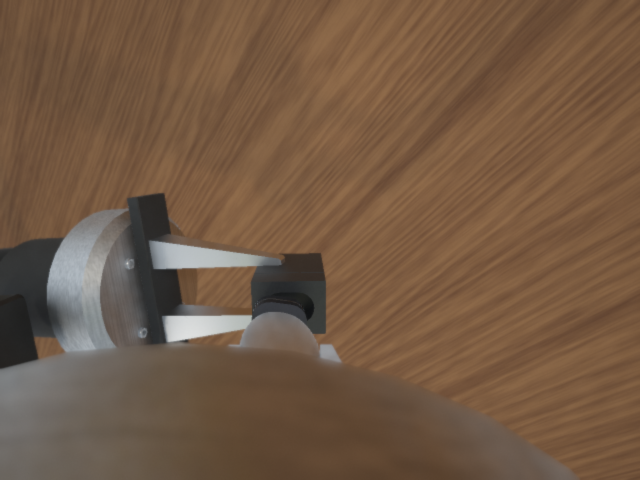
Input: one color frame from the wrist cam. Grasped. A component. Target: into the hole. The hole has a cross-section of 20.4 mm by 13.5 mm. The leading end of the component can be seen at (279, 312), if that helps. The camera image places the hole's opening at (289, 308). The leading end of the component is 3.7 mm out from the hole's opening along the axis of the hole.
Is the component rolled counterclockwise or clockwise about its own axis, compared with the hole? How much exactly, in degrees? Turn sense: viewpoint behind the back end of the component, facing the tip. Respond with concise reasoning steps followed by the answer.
Across its tip, its midline runs from (255, 309) to (302, 315)
Matched to the hole, that would run from (255, 313) to (302, 311)
So it's rolled about 10° clockwise
=> 10 degrees clockwise

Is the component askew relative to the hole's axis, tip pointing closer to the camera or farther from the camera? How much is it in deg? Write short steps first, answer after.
Tip at (279, 312)
30 mm back along its center line: (279, 335)
If it were straight, that would be at (273, 350)
The difference has a component of 14.5 px closer to the camera
At about 2.89 px/mm, that's 14.5 / 2.89 = 5.0 mm
Its back end leans asin(5.0 / 30) = 10° that way, so its tip points farther from the camera
=> 10 degrees farther

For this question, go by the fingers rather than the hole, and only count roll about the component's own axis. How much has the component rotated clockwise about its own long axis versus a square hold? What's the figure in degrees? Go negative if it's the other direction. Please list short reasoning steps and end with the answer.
Across its tip, its midline runs from (255, 309) to (302, 315)
Square in the fingers, that would run from (255, 313) to (302, 311)
So it's rolled about 9° clockwise
=> 9
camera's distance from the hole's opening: 16.1 cm
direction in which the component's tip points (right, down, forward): [-0.10, -0.06, 0.99]
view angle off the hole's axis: 23 degrees
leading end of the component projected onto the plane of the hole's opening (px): (279, 308)
